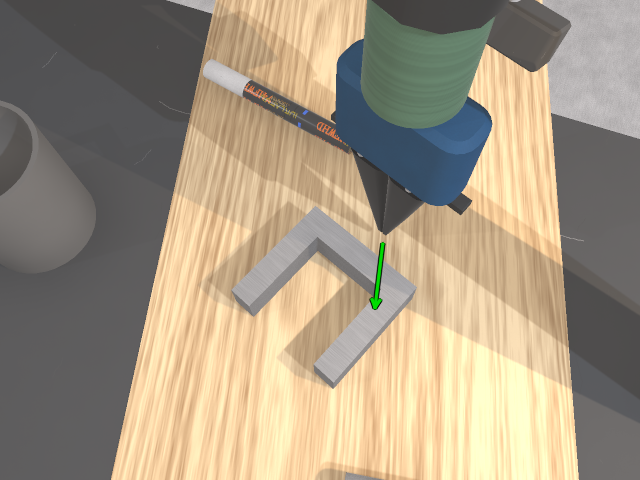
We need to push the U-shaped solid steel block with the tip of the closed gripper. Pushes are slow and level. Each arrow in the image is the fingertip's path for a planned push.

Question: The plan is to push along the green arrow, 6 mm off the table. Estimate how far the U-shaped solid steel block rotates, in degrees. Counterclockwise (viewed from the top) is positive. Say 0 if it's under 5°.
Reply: -22
